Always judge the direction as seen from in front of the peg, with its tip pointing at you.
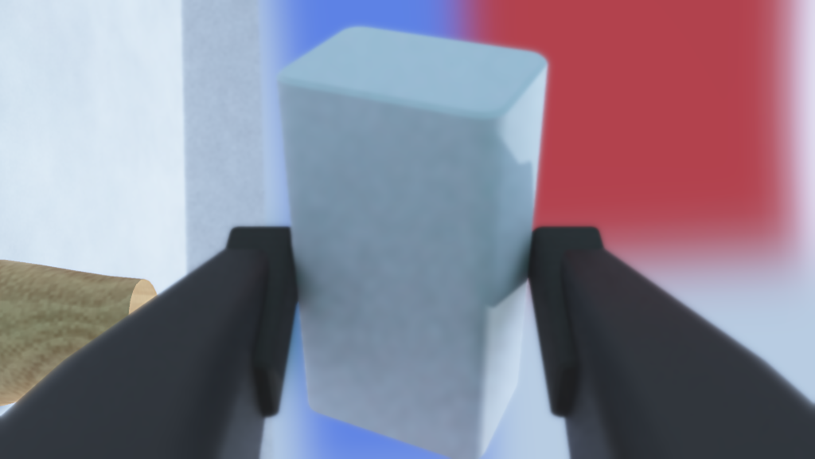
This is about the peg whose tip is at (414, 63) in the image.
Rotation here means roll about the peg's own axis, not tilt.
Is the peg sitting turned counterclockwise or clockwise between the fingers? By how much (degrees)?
24° clockwise
